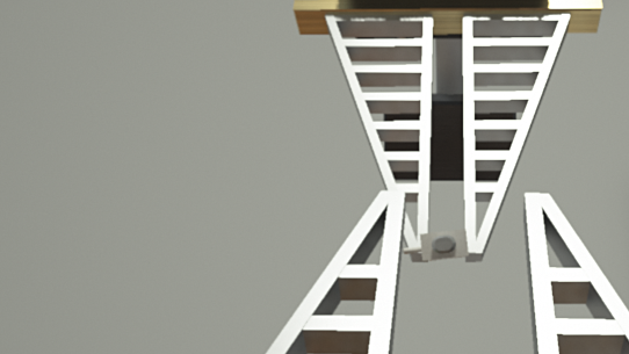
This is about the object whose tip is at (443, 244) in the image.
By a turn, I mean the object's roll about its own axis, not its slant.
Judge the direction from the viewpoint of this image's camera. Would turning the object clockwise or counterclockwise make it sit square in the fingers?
clockwise
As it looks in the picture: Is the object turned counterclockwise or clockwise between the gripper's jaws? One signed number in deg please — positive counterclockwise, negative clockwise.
+6
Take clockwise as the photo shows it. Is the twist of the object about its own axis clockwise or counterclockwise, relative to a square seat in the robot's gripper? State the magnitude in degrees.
6° counterclockwise
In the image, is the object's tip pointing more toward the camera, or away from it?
toward
